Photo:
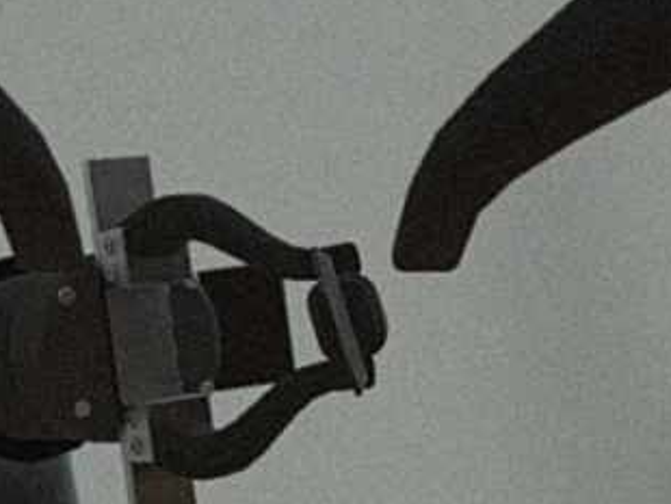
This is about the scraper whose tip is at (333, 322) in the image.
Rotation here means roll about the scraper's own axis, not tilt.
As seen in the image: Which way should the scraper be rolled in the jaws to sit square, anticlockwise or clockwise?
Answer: Clockwise
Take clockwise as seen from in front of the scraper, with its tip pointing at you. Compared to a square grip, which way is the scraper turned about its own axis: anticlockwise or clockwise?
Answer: Anticlockwise
